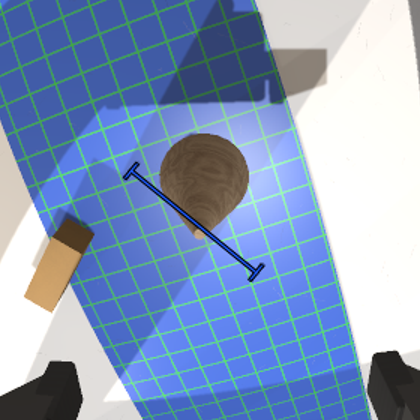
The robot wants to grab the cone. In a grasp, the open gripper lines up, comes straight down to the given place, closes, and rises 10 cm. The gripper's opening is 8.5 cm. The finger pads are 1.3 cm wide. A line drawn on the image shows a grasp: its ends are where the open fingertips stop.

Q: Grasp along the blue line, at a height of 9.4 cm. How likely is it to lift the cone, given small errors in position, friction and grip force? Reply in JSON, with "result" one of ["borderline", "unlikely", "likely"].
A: {"result": "likely"}
